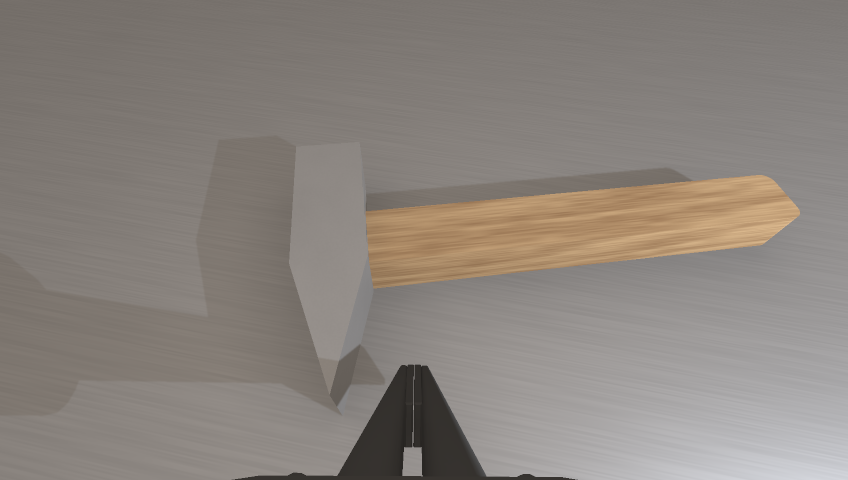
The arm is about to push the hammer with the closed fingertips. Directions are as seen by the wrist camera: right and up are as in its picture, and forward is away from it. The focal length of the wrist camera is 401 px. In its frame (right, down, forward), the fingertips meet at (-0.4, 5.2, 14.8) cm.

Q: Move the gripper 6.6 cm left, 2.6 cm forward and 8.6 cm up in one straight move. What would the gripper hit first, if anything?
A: The hammer

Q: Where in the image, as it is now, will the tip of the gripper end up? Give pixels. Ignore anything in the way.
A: (263, 163)
